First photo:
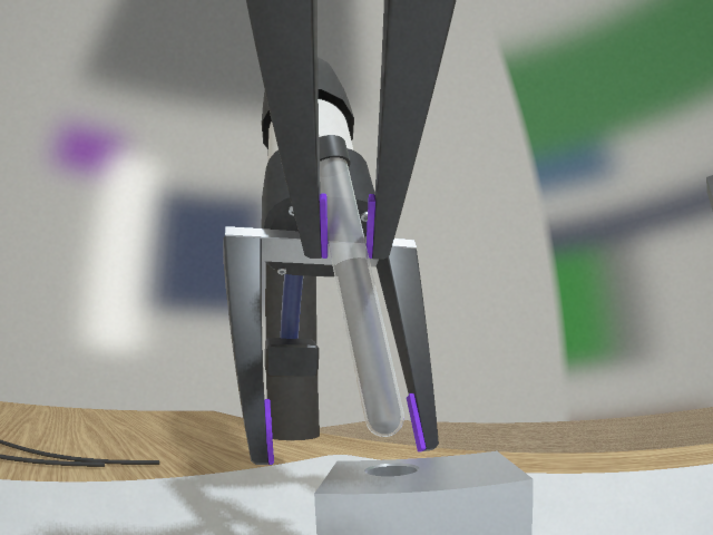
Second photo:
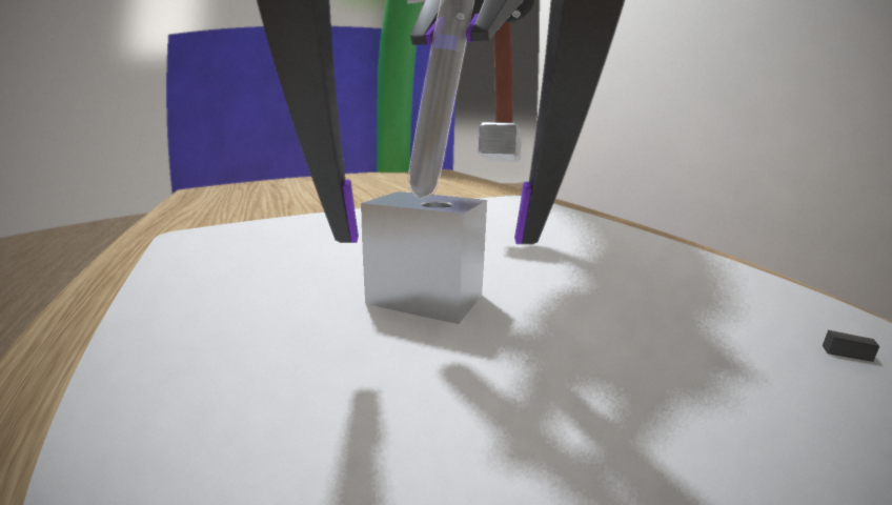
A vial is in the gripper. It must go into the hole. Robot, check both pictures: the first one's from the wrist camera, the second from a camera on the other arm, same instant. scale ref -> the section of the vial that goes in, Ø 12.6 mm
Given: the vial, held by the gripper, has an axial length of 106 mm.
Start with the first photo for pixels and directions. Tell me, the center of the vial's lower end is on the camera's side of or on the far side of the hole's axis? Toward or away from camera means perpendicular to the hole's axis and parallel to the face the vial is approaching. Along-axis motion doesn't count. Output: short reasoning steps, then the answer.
The first photo: tip at (388, 435), hole at (391, 469)
The second photo: tip at (420, 197), hole at (436, 204)
Let g be the gap along the axis, d the offset away from the first photo's camera, and s the offset to the right in the first photo
s ≈ -0.6 mm
In the first photo it looks 11.1 mm out along the axis: 0.97 g + 0.24 d = 11.1
In the second photo it looks 2.8 mm out along the axis: 0.98 g - 0.18 d + 0.07 s = 2.8
Solving: g = 6.5 mm, d = 19.8 mm
Final answer: Far side
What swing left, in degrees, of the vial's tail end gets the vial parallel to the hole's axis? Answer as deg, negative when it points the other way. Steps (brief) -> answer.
Tip at (388, 435)
50 mm back along its center line: (356, 287)
If it were straight, that would be at (381, 284)
The difference has a component of 25.4 px left
At about 3.0 px/mm, that's 25.4 / 3.0 = 8.5 mm
Its tail end leans asin(8.5 / 50) = 10° that way, so its tip points right
Final answer: -10
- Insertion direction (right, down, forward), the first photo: [0.04, 0.97, -0.26]
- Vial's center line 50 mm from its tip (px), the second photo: (443, 72)
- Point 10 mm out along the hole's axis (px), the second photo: (437, 182)
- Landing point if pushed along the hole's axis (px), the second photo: (420, 213)
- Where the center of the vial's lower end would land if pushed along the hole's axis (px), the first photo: (389, 455)
